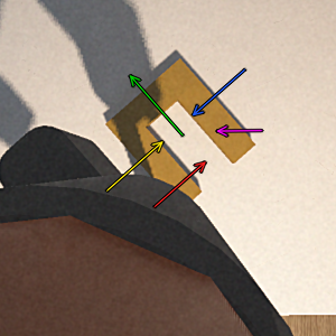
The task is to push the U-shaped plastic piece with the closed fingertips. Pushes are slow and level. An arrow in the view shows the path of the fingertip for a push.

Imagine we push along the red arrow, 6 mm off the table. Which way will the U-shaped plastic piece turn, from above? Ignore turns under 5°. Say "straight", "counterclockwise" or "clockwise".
counterclockwise
